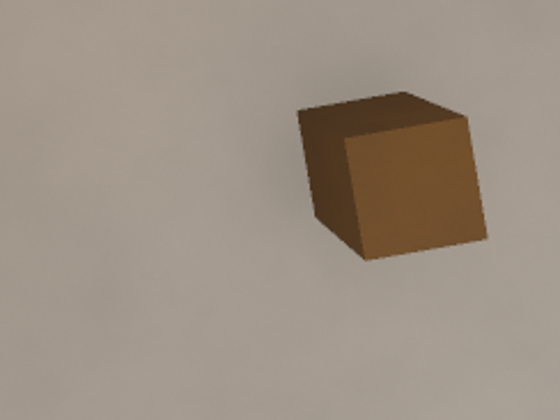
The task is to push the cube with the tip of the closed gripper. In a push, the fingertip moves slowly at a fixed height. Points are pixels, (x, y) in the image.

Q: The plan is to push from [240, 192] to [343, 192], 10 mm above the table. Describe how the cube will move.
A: It slides, and turns counterclockwise by about 15° (seen from above).
